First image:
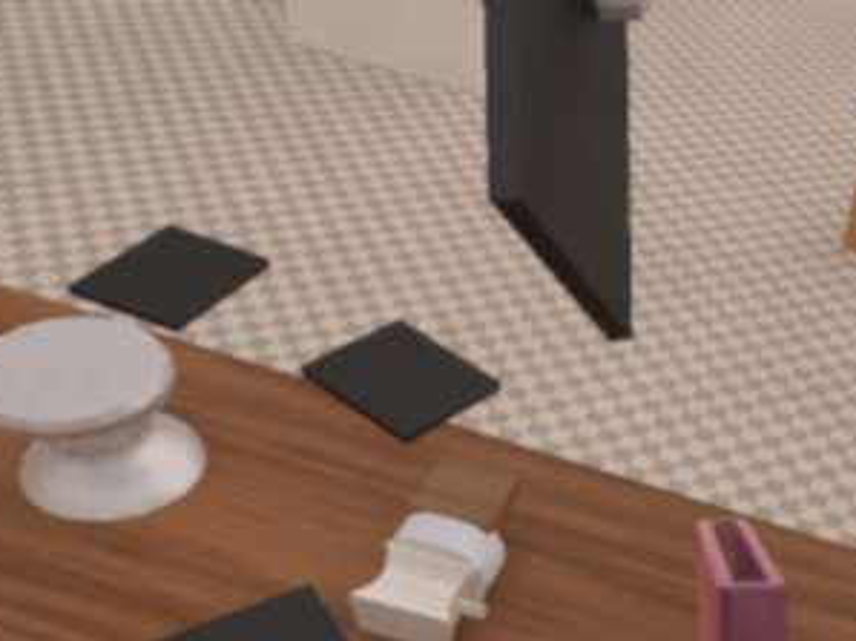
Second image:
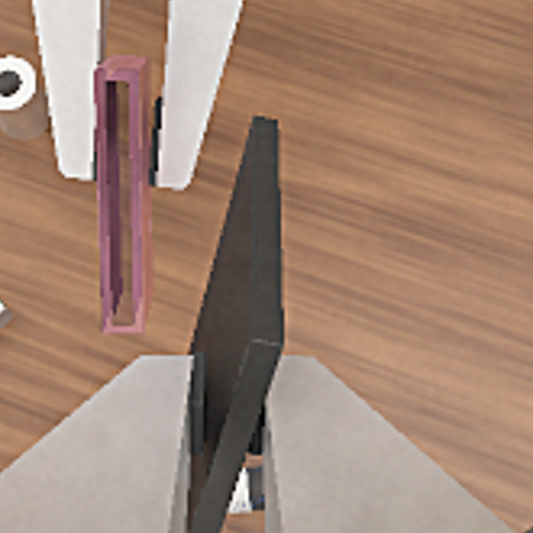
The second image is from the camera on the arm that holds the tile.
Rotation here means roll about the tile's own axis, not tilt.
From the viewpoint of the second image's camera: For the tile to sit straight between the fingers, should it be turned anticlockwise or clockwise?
Anticlockwise

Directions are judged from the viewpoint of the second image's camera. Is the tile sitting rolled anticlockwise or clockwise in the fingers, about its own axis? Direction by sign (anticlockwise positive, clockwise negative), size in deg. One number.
-13

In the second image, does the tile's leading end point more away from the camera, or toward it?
Away

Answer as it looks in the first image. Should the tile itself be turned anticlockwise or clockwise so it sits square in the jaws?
Clockwise

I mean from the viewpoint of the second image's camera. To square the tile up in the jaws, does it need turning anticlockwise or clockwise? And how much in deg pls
13° anticlockwise
